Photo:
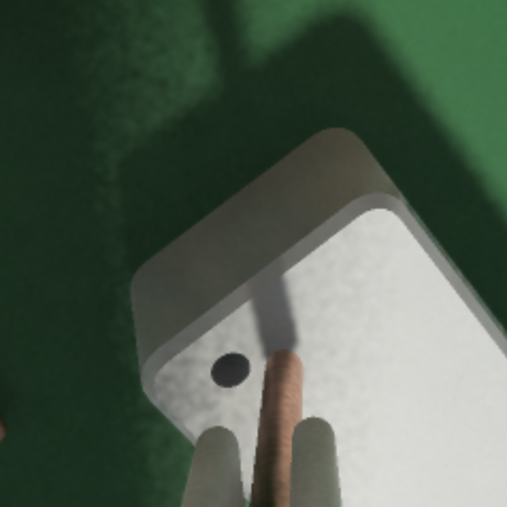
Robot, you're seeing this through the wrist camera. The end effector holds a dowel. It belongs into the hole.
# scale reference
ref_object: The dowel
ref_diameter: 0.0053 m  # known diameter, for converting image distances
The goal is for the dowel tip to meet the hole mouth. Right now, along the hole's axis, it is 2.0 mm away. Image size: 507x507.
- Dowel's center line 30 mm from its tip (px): (276, 483)
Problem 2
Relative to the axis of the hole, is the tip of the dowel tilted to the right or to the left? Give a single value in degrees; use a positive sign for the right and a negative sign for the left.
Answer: 9
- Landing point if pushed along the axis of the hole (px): (280, 359)
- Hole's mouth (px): (230, 370)
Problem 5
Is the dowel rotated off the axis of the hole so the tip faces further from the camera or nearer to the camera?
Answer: Further
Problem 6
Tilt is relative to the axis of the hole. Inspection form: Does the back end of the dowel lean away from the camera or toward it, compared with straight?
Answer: The back end leans 19° toward the camera.
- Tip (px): (284, 369)
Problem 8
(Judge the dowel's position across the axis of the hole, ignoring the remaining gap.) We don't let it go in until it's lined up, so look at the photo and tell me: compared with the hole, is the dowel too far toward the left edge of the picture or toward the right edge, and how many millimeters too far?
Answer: Toward the right edge, 7.0 mm
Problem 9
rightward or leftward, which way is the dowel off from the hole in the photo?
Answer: rightward
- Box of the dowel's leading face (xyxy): [265, 349, 303, 388]
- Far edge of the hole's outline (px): (235, 386)
